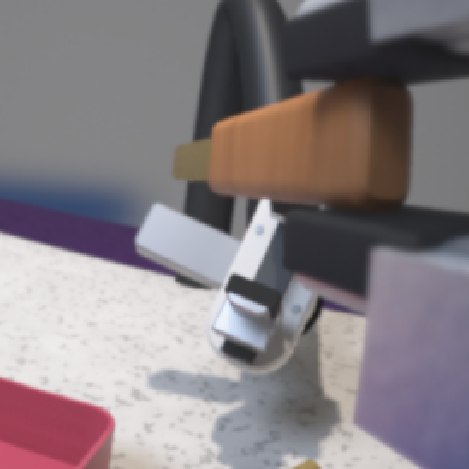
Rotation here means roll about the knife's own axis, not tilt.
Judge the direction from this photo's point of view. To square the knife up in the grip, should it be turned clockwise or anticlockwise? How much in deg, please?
anticlockwise, 6°
